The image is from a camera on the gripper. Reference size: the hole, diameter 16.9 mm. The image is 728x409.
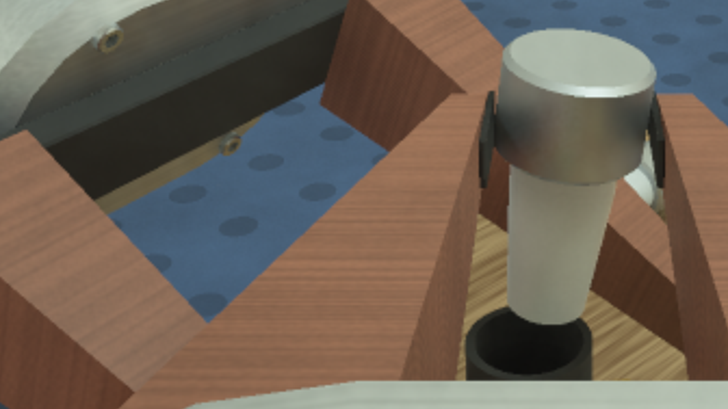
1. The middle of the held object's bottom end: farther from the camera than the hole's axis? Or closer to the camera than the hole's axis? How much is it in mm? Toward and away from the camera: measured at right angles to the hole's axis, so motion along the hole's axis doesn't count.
5.1 mm farther

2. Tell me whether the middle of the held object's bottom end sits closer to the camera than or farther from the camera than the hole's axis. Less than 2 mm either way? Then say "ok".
Farther

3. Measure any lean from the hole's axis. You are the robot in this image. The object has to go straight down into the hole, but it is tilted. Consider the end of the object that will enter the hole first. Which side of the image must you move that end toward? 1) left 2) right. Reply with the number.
2

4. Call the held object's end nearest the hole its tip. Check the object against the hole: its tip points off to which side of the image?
Left

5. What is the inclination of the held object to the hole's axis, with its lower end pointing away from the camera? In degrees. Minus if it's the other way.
0
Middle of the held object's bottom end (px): (545, 300)
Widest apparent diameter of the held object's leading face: 78 px
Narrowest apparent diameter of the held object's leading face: 45 px
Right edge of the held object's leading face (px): (584, 304)
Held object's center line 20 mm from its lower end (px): (561, 191)
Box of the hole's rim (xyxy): [474, 308, 583, 374]
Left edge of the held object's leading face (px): (506, 297)
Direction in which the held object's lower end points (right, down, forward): [-0.13, 0.92, 0.38]
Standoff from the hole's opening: 3.7 mm
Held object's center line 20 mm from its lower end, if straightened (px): (544, 189)
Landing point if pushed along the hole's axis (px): (546, 320)
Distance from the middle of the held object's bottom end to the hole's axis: 5.8 mm
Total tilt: 8 degrees
